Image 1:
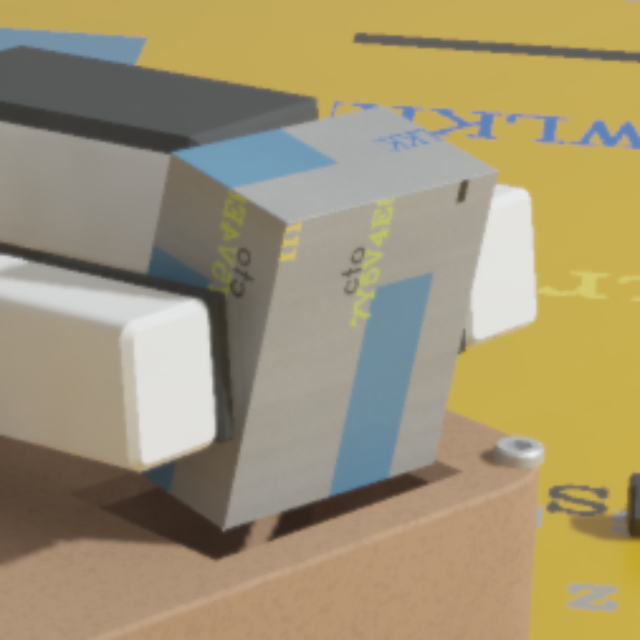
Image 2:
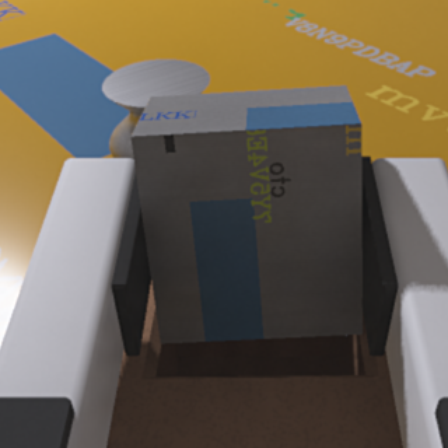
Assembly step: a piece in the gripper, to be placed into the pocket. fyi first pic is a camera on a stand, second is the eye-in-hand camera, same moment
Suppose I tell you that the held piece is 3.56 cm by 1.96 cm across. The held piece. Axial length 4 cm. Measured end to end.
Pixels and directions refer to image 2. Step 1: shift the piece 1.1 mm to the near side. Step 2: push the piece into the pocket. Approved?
Not yet. Tilt the piece's top 9° to the near side, pivoting on its leading end. Then make that move, and push it straight in.
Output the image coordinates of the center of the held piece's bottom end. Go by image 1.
[274, 459]
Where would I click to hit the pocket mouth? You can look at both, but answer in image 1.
[268, 482]
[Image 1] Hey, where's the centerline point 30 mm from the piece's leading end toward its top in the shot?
[322, 234]
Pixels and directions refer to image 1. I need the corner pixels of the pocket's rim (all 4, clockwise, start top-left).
[91, 494], [317, 419], [440, 471], [216, 551]
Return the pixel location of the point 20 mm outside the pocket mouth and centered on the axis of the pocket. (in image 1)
[276, 326]
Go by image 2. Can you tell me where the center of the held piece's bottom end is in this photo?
[261, 305]
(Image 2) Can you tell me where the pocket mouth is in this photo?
[260, 322]
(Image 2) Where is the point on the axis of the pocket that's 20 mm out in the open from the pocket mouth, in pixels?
[257, 241]
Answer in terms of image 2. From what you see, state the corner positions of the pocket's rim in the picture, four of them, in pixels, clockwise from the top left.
[169, 283], [352, 281], [366, 367], [154, 369]
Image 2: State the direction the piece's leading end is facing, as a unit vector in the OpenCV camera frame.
[0.06, 0.93, 0.37]
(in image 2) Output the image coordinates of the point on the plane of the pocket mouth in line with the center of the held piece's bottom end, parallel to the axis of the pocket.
[261, 318]
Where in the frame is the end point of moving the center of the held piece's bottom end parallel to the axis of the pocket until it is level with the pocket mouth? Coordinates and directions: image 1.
[273, 485]
